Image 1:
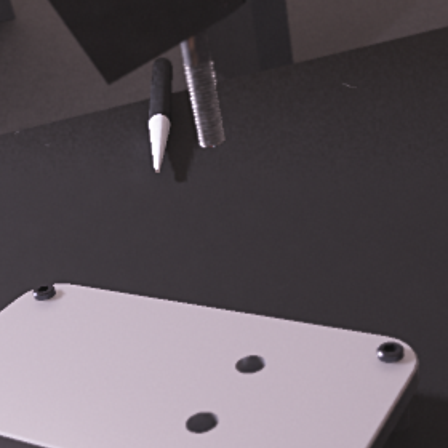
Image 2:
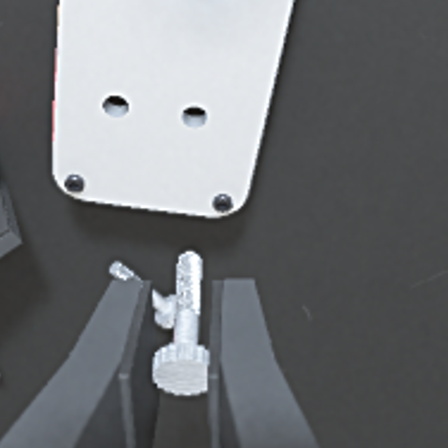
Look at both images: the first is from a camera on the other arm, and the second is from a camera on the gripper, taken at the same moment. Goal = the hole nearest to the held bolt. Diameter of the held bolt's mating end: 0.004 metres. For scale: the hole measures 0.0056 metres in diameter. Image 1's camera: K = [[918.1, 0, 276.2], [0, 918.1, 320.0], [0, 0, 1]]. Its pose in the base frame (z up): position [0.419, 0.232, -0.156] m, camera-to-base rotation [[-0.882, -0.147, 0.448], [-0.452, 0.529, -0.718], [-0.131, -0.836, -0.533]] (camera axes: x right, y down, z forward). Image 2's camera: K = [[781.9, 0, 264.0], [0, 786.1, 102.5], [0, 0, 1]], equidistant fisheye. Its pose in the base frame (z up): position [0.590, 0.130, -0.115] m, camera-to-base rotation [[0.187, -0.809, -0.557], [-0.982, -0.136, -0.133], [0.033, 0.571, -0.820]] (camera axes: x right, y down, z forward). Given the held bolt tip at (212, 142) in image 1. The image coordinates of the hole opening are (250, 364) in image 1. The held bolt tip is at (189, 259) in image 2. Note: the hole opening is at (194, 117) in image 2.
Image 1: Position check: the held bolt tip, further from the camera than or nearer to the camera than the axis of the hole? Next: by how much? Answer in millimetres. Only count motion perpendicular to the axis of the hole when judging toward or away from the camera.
Further, 0.7 mm
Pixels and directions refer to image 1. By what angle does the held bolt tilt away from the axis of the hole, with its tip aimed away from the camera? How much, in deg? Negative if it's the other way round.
0
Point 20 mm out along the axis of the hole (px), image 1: (232, 265)
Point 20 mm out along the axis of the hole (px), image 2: (190, 179)
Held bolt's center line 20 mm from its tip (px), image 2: (185, 354)
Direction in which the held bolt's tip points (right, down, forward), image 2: [-0.03, -0.57, 0.82]
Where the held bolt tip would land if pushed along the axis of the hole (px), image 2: (198, 117)
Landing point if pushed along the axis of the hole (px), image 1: (251, 361)
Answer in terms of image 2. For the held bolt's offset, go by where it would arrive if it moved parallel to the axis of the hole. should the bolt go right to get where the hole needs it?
no
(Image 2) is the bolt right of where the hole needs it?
yes
